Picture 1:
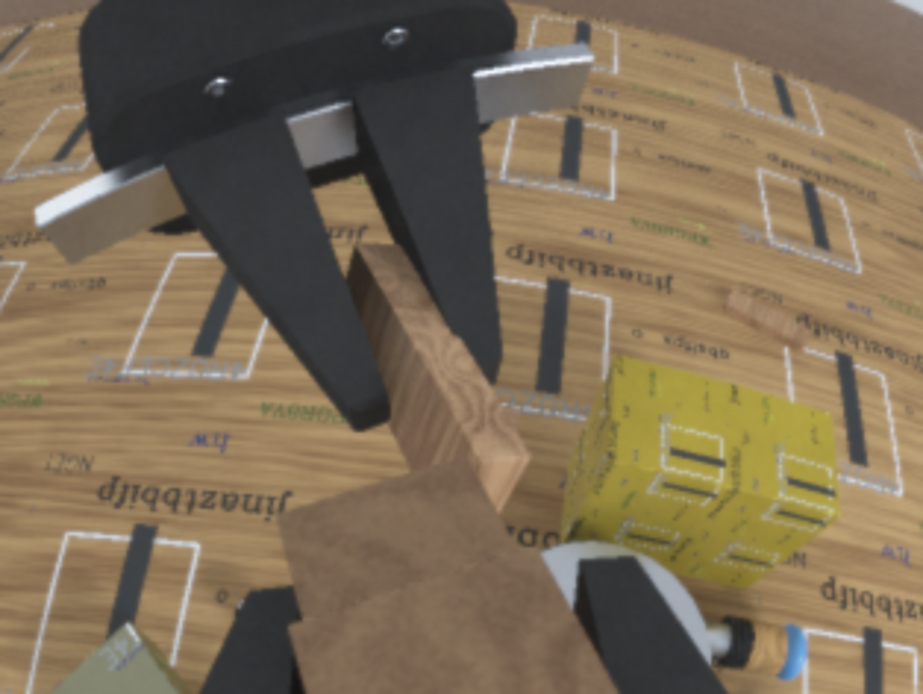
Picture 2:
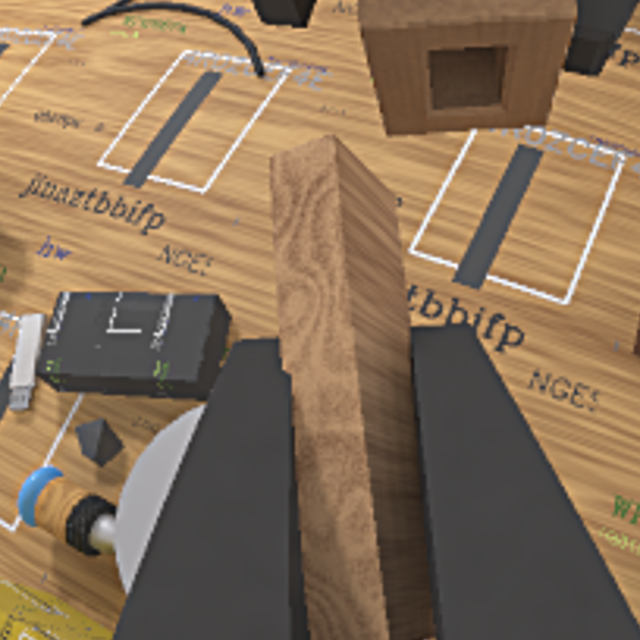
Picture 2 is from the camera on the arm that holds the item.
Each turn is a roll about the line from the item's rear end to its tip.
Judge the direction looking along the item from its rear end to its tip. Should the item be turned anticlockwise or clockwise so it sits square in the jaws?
clockwise

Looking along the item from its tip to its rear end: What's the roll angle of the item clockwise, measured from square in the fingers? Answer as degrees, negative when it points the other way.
23

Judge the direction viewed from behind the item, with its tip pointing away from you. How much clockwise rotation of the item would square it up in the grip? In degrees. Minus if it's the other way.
23

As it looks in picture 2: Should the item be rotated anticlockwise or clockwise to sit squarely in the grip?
clockwise
